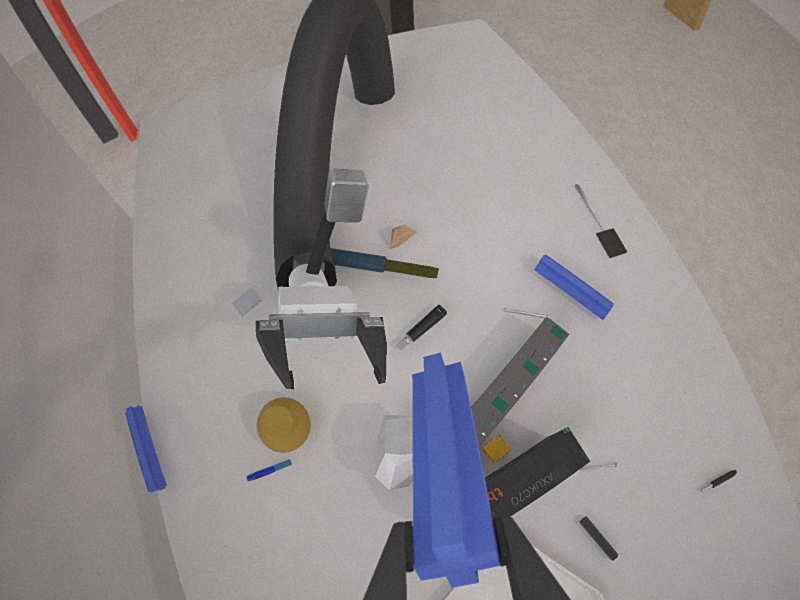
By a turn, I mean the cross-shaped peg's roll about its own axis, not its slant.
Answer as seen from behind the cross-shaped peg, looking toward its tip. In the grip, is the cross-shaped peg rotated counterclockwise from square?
yes
